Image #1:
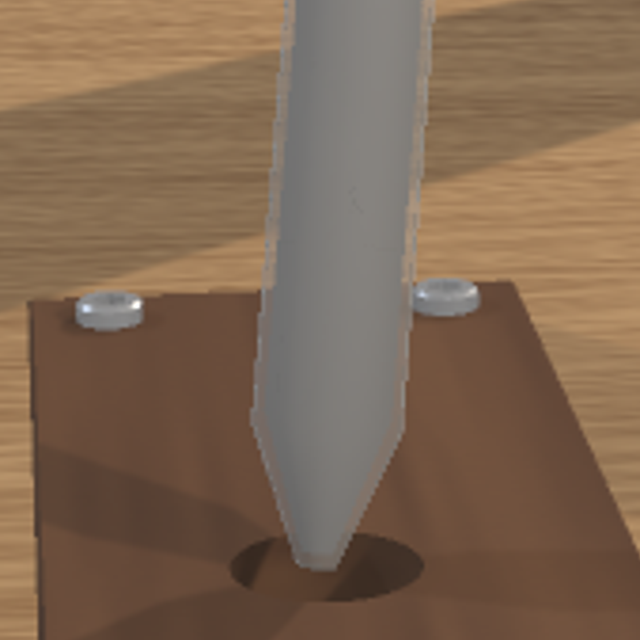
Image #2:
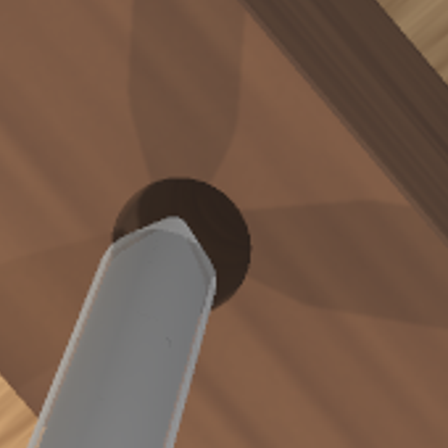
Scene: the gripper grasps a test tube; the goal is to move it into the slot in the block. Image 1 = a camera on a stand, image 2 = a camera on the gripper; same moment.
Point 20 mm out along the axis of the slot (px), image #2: [98, 315]
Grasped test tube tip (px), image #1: [316, 567]
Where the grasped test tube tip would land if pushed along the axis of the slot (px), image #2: [175, 227]
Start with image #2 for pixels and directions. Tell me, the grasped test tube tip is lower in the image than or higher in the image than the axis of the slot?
Higher
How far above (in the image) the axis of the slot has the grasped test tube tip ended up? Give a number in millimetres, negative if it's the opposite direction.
+2
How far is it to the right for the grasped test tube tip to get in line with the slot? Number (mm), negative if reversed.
0
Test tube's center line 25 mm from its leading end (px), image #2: [109, 425]
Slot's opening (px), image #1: [326, 566]
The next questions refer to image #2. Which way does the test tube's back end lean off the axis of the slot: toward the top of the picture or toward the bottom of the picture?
Down
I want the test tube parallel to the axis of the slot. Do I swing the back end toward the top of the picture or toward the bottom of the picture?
Up
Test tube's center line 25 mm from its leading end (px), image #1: [351, 111]
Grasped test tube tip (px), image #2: [174, 229]
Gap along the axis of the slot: 0 mm
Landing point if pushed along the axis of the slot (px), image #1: [316, 575]
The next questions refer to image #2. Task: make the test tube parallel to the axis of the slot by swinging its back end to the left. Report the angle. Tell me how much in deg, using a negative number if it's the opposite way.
+5.2
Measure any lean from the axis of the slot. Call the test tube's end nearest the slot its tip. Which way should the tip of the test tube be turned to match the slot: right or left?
Right
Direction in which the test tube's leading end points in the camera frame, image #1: [-0.08, 0.99, -0.12]
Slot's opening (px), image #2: [181, 247]
